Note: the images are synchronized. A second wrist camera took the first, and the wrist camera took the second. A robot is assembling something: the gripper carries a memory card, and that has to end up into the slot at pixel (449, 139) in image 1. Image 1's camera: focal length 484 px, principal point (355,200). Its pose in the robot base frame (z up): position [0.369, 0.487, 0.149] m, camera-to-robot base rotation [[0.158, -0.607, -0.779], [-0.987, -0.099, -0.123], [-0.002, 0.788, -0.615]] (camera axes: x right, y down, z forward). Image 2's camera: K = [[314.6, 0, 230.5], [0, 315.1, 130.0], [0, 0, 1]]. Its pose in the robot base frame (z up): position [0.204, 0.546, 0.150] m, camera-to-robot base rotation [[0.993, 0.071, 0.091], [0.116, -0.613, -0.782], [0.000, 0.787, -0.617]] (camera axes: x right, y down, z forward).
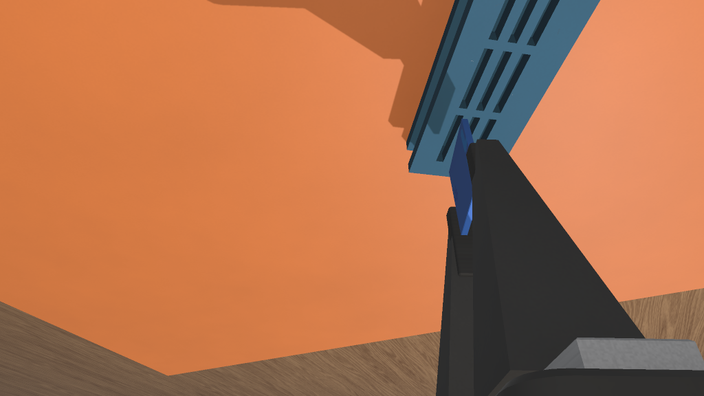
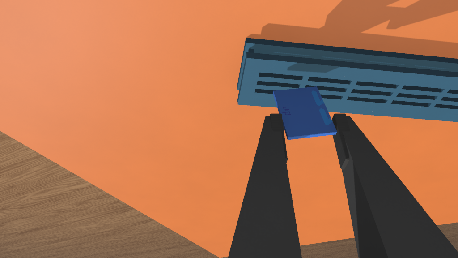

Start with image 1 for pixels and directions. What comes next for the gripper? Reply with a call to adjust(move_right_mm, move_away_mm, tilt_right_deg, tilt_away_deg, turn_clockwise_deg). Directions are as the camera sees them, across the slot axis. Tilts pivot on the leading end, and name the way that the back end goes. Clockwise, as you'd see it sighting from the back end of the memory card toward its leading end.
adjust(-2.6, 5.9, -2, 8, 7)
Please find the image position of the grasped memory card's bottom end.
(457,146)
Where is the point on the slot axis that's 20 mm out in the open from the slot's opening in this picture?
(455,179)
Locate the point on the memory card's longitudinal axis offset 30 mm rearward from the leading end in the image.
(470,205)
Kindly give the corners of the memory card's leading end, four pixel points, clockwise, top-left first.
(461,118), (467,118), (454,172), (448,171)
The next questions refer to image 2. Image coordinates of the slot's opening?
(281,76)
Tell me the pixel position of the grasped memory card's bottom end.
(294,89)
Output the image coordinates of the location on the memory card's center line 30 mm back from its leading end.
(311,132)
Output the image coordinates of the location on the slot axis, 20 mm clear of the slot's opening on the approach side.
(284,102)
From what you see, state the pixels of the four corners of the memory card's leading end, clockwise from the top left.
(273,90), (316,86), (315,89), (272,93)
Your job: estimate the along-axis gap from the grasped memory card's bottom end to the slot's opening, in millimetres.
9.9 mm
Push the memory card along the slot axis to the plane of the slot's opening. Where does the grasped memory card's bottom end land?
(292,77)
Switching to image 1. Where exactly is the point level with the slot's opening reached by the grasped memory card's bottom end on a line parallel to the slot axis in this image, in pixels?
(454,127)
